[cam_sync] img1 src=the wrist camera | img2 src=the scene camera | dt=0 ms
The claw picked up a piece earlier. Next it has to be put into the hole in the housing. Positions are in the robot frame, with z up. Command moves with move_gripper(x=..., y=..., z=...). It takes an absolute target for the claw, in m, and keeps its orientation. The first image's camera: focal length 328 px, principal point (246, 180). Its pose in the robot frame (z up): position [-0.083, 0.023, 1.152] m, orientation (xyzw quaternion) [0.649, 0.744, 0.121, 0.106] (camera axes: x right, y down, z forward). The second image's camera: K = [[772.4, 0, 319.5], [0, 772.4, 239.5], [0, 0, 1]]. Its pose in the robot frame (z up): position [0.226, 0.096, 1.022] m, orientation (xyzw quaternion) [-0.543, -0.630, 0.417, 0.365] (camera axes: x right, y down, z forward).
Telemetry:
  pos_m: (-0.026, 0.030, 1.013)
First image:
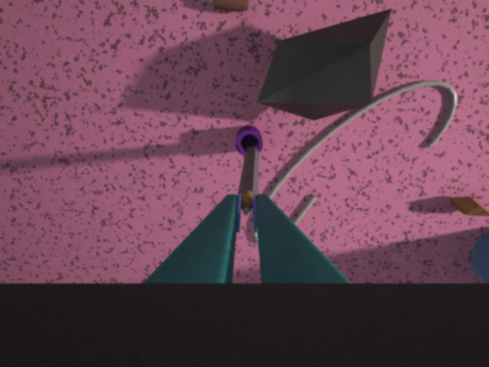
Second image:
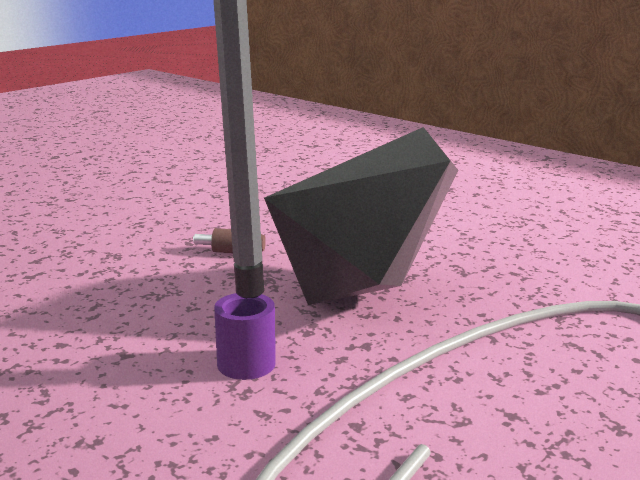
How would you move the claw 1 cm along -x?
move_gripper(x=-0.036, y=0.030, z=1.013)
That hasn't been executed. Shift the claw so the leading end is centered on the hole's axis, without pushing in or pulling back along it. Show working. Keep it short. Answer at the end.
Now at (-0.026, 0.030, 1.013)
Move by (-0.003, -0.003, 0.000)
x: -0.026 - 0.003 = -0.029
y: 0.030 - 0.003 = 0.027
z: 1.013 + 0.000 = 1.013
Answer: move_gripper(x=-0.029, y=0.027, z=1.013)
